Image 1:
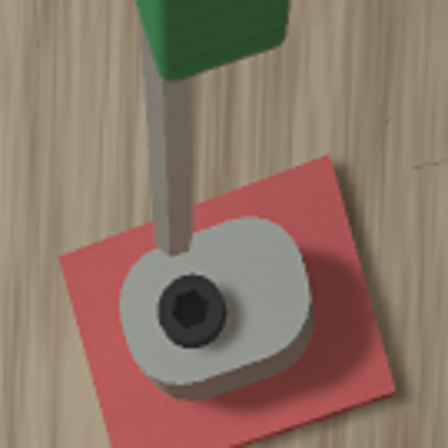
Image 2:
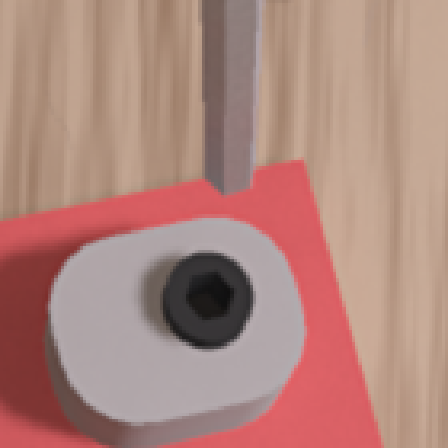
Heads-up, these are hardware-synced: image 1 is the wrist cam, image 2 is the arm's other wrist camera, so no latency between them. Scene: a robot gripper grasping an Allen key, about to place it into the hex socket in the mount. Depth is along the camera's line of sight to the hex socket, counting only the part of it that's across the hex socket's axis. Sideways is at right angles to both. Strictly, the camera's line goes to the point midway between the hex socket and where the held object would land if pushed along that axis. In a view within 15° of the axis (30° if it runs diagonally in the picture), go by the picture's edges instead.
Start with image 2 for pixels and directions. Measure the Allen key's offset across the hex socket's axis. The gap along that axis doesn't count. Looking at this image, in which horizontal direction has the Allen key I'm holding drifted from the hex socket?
To the left.
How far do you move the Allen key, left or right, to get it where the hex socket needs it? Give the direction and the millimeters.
3 mm right
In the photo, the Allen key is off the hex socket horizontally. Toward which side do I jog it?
The right side
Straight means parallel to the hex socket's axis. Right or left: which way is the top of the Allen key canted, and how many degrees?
Left, 9 degrees
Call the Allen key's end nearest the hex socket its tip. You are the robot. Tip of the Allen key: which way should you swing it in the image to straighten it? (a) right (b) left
b
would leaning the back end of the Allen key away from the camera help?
yes
